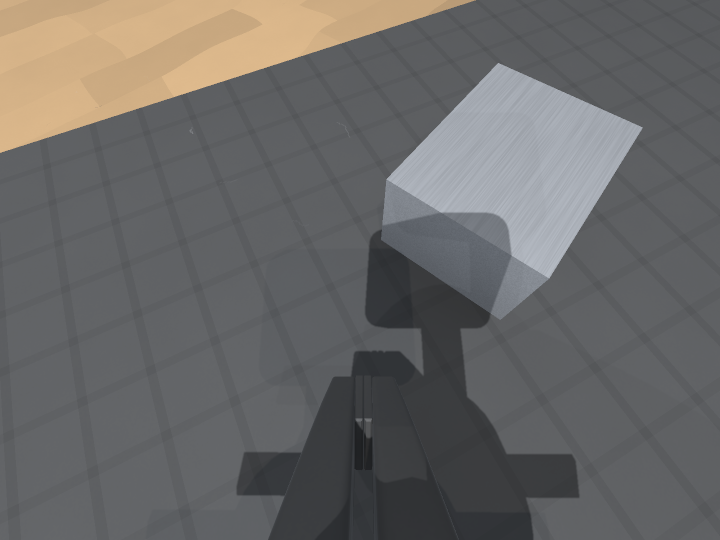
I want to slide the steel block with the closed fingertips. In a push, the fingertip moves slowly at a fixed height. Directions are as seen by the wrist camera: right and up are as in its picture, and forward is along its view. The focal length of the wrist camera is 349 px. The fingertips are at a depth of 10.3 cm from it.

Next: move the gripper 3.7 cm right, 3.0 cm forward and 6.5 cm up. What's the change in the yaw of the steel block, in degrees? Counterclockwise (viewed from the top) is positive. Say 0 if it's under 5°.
-7

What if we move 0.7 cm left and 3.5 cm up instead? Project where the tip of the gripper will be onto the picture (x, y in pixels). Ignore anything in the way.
(338, 278)

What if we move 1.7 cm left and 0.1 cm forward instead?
(306, 396)

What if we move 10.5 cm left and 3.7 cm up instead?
(7, 272)

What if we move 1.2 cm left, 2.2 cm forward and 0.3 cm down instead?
(329, 384)

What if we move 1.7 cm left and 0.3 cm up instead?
(304, 389)
